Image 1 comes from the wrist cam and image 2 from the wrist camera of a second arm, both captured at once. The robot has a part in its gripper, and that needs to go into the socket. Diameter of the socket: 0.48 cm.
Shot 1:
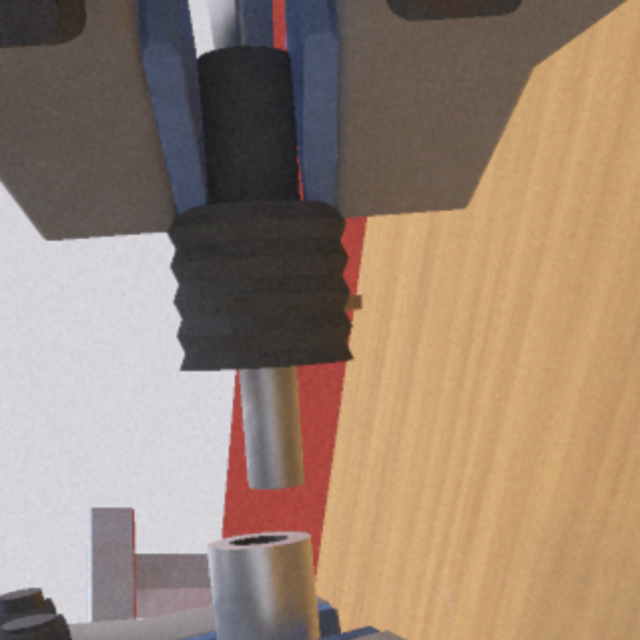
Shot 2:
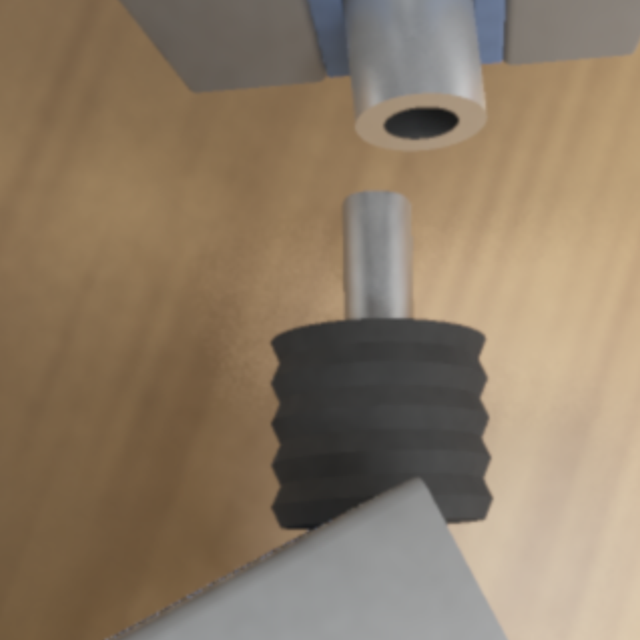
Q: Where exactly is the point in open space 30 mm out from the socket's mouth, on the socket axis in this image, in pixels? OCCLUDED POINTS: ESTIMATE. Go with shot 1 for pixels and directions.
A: [218, 147]
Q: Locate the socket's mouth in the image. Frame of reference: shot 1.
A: [258, 540]
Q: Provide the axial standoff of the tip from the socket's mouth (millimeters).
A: 4.5
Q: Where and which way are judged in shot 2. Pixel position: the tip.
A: [376, 202]
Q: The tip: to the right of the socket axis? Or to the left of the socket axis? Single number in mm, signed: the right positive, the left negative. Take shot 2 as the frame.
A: -3.3
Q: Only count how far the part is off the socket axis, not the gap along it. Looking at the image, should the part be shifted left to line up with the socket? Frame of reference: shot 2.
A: No
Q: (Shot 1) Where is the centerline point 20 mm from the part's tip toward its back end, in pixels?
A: [255, 211]
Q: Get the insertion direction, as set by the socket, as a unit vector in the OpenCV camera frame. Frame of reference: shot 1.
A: [0.09, 0.99, 0.15]
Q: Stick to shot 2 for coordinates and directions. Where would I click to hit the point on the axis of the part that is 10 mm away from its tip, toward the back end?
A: [380, 358]
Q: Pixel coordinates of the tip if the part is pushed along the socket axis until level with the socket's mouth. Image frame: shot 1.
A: [282, 543]
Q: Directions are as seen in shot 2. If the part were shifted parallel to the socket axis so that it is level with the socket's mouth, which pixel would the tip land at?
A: [369, 134]
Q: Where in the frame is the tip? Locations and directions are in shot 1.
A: [276, 484]
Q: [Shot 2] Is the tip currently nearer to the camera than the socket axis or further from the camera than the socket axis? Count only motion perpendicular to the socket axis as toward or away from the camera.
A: Further
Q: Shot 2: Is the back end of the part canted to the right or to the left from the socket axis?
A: Left
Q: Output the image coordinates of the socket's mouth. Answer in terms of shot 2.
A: [421, 123]
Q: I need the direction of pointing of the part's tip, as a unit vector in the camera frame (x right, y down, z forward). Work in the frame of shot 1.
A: [0.06, 0.98, 0.21]
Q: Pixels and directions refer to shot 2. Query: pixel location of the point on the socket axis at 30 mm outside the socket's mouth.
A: [474, 609]
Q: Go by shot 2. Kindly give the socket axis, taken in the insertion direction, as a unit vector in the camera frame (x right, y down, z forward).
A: [-0.12, -0.98, 0.18]
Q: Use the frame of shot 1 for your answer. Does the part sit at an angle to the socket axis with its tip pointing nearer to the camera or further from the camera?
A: Further
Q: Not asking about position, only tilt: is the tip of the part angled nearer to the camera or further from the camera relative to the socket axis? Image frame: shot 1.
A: Further
